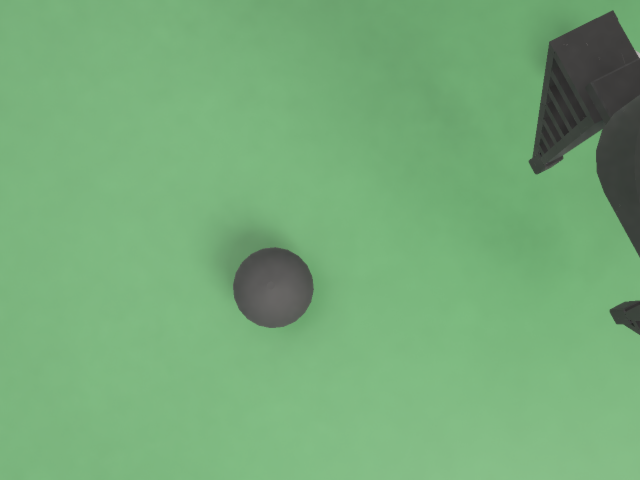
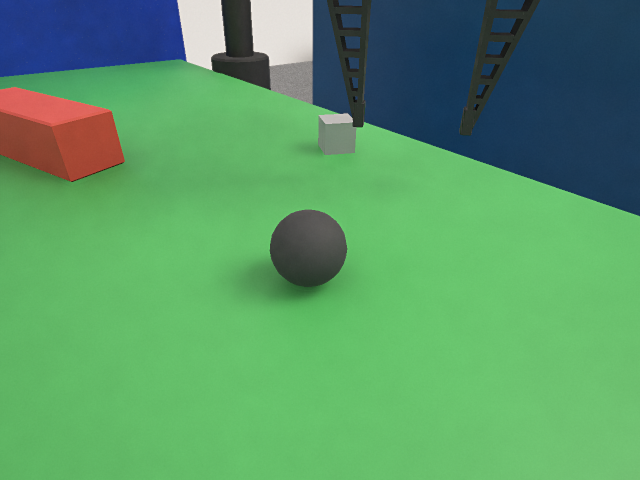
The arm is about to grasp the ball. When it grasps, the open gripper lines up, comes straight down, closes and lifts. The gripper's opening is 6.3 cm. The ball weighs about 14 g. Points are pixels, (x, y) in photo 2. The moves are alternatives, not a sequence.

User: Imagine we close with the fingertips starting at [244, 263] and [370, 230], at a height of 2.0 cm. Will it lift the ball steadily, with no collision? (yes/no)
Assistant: yes

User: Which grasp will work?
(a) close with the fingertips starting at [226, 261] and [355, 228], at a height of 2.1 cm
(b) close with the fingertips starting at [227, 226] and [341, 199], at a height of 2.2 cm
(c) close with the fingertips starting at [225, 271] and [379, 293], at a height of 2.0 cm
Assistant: (a)

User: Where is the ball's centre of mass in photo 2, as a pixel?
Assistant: [308, 248]

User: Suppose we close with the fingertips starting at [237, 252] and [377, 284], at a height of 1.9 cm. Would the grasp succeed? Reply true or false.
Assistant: false

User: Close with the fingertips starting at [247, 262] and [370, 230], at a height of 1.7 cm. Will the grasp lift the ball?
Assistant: Yes.

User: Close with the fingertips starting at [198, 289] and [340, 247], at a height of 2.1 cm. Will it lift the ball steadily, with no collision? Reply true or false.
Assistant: false

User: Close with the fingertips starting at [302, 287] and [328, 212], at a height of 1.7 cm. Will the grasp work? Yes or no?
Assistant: Yes
